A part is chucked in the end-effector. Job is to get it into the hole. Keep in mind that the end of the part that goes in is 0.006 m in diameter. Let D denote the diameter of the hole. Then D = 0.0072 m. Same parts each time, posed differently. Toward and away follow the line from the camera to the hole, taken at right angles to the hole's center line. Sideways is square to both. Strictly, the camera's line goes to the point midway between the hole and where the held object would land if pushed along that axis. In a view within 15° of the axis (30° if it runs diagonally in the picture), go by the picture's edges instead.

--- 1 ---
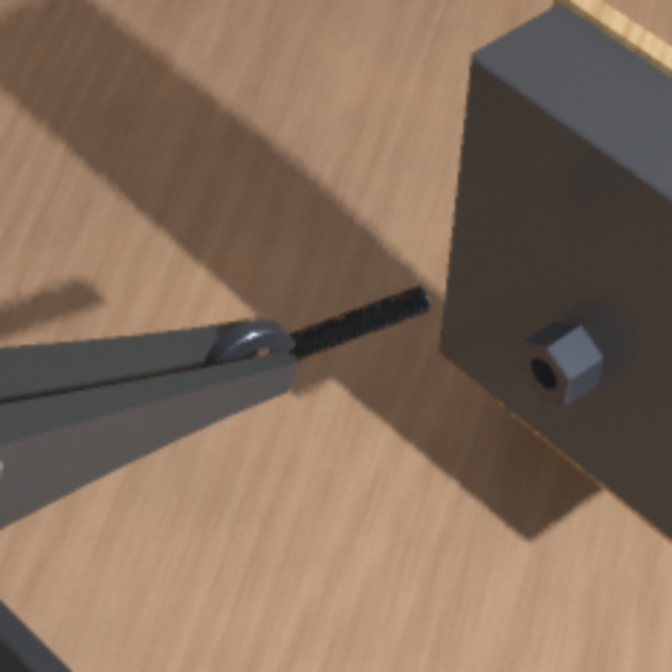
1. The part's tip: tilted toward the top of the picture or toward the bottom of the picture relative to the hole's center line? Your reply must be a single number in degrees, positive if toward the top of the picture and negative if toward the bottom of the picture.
-11
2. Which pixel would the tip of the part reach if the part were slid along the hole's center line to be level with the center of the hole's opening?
(467, 271)
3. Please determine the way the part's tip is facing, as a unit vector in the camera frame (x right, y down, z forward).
[0.89, -0.33, 0.31]

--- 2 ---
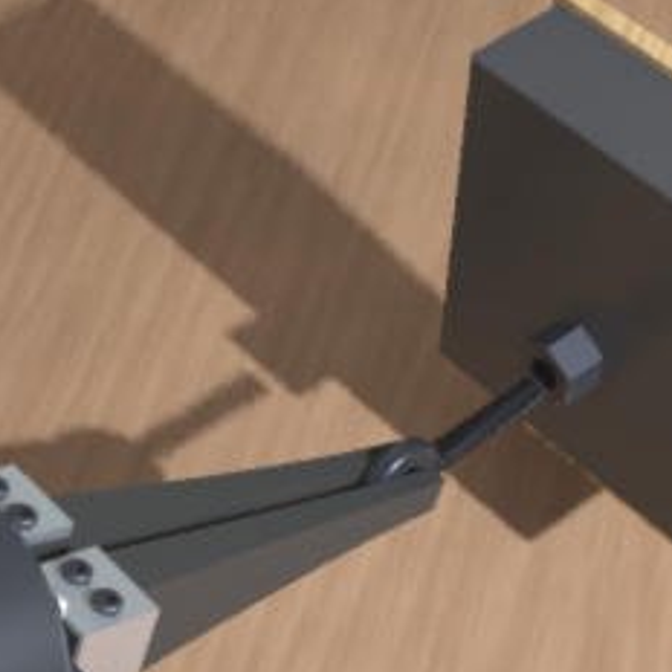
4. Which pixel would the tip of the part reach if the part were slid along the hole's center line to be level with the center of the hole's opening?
(544, 382)
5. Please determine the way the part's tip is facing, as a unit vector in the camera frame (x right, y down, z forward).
[0.73, -0.46, 0.51]

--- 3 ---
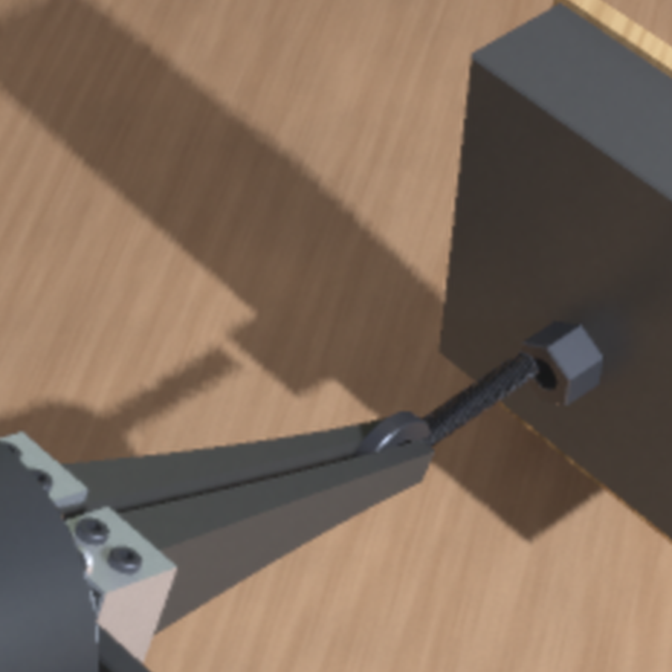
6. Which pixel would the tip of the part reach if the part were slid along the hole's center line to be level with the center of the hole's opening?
(536, 357)
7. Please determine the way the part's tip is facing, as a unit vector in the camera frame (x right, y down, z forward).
[0.73, -0.45, 0.51]

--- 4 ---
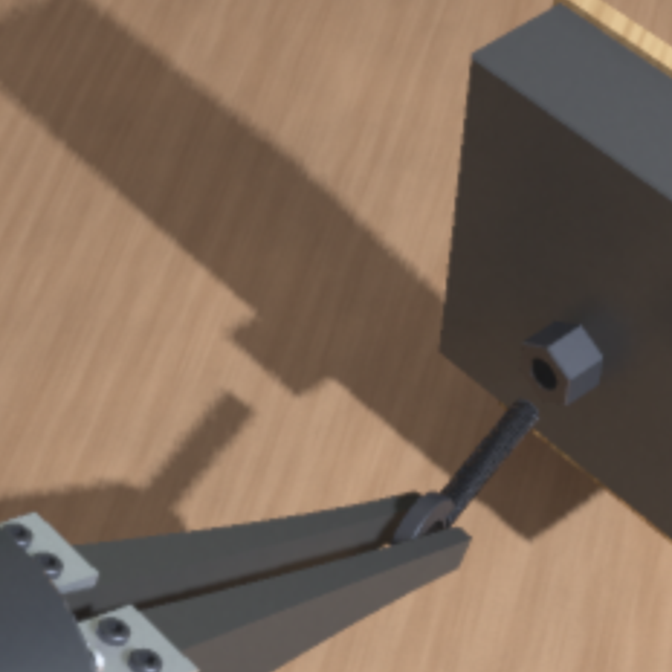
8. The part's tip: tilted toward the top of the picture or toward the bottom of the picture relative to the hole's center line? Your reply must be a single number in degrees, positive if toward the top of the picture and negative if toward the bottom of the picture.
14
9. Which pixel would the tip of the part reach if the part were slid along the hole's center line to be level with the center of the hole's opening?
(559, 387)
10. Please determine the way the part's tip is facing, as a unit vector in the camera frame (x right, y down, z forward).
[0.58, -0.62, 0.53]

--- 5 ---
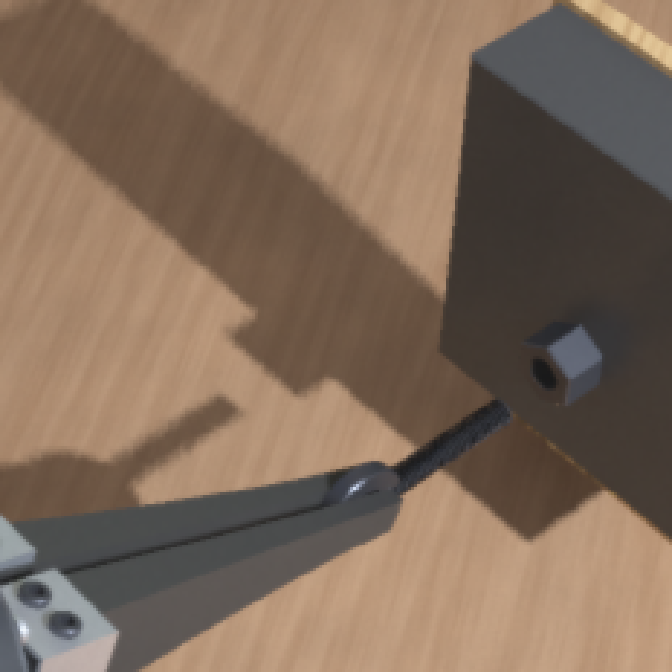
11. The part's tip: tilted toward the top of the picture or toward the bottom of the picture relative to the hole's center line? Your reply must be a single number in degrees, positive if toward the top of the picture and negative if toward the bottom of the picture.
0
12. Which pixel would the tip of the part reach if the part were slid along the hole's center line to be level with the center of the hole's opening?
(540, 385)
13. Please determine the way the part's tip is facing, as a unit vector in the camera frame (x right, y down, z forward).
[0.76, -0.46, 0.46]

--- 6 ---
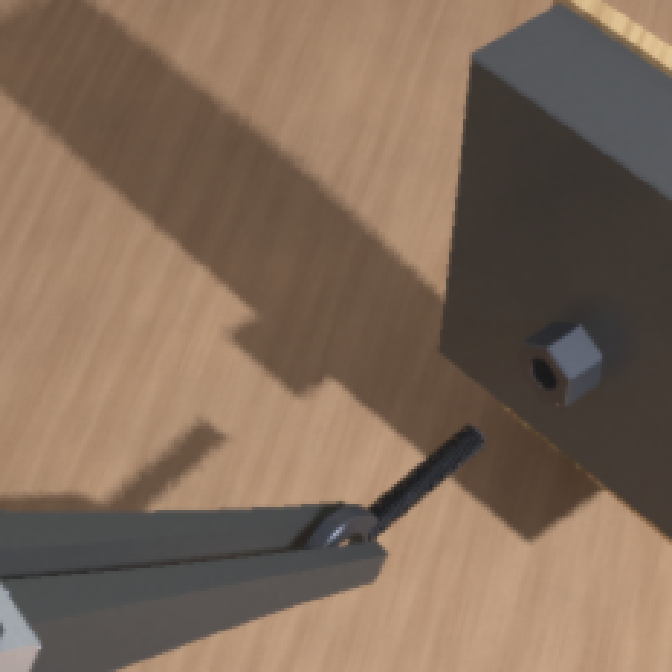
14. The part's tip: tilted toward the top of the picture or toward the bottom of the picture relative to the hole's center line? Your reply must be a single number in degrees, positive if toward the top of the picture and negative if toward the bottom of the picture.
5
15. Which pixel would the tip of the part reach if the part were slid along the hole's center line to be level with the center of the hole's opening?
(539, 393)
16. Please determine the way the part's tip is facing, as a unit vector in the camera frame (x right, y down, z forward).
[0.72, -0.55, 0.43]
